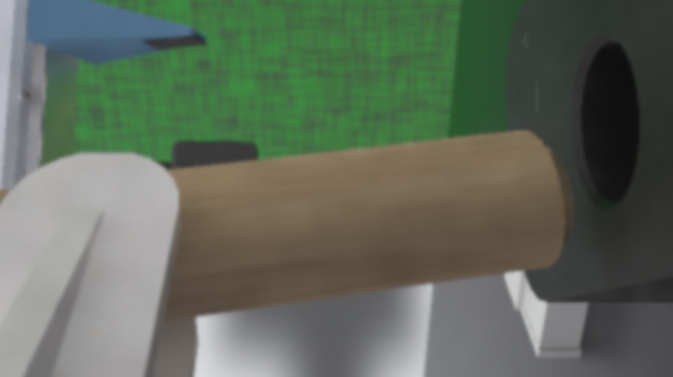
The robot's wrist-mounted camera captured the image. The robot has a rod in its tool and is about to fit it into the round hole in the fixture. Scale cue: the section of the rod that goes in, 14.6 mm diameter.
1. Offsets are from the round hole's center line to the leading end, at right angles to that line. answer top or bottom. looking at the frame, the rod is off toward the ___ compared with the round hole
bottom
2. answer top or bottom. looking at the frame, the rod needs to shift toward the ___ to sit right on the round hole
top
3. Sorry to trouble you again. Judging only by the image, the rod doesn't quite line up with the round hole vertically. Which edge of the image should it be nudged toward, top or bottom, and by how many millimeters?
Top, 8 mm
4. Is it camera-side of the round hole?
No.
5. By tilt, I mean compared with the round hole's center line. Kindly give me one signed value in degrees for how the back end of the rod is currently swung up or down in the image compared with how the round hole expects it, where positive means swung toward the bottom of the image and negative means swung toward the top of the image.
+7°
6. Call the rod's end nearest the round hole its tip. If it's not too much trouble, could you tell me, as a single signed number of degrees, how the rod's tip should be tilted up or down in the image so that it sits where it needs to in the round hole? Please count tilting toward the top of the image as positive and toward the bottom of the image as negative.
-7°
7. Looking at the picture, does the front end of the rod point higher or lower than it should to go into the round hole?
higher
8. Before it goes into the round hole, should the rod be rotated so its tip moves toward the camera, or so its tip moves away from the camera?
It should be rotated so its tip moves toward the camera.
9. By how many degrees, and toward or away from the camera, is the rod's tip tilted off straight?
8 degrees, away from the camera.
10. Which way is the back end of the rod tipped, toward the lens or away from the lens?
Toward the lens
